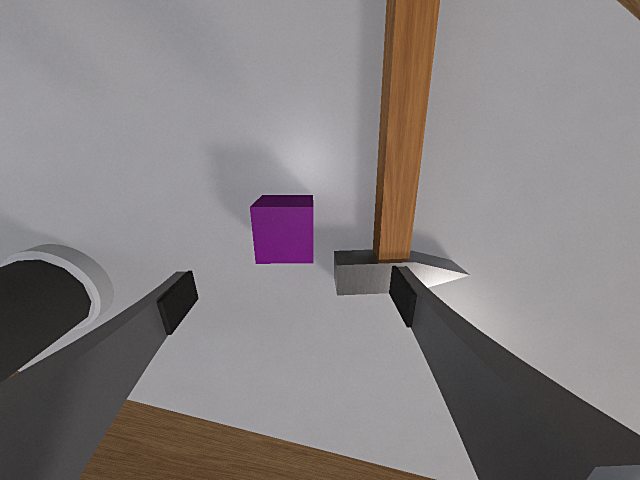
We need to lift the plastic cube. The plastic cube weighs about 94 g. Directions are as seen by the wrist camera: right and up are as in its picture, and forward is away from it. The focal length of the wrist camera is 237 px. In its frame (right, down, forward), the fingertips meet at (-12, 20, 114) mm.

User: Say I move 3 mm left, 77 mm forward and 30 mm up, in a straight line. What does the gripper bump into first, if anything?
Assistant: Nothing
